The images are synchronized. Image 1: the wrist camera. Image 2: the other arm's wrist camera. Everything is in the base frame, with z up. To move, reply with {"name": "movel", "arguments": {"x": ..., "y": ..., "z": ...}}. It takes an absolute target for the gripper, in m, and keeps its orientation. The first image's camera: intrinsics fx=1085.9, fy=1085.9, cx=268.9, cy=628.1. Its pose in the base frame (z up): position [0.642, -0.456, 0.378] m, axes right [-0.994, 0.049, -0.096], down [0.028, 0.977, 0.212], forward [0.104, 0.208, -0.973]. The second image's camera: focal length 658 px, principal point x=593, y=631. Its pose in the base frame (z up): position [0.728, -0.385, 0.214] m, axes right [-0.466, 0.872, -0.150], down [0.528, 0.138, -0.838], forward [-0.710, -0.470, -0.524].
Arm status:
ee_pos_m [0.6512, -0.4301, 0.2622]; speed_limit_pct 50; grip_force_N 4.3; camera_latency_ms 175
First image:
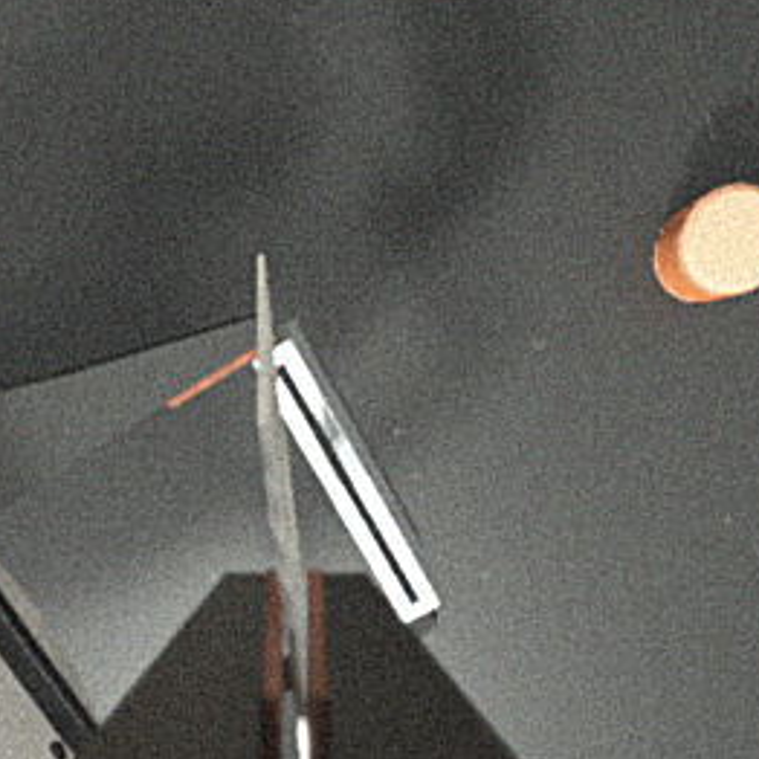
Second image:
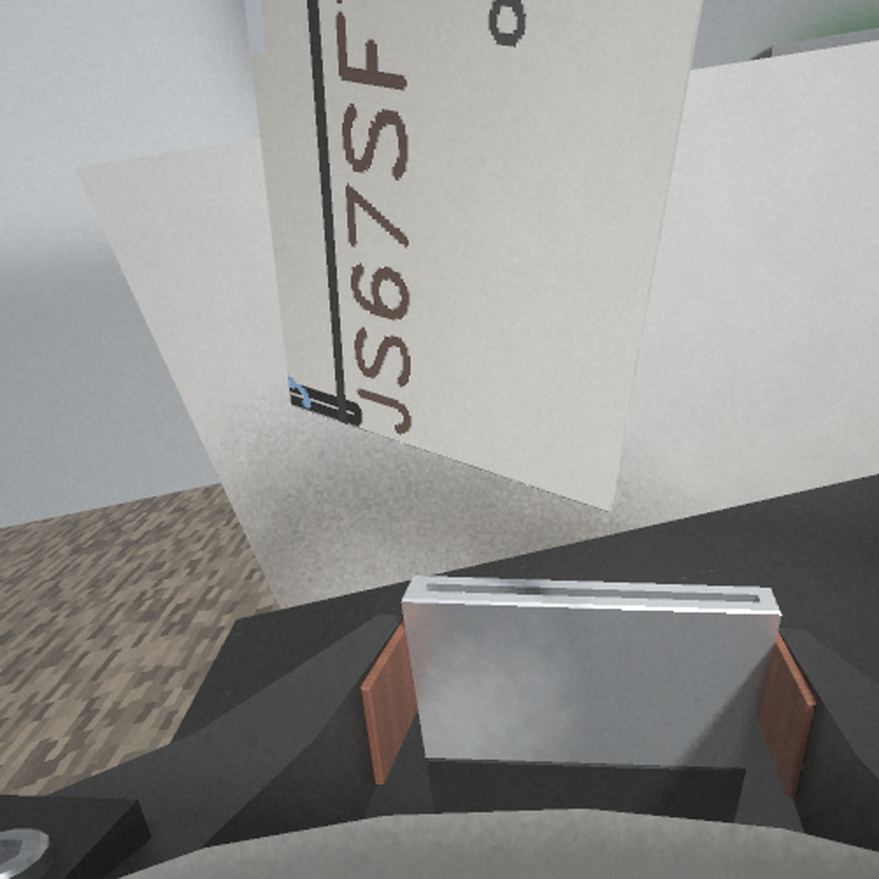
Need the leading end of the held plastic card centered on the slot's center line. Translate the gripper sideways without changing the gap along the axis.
{"name": "movel", "arguments": {"x": 0.6394, "y": -0.4113, "z": 0.2582}}
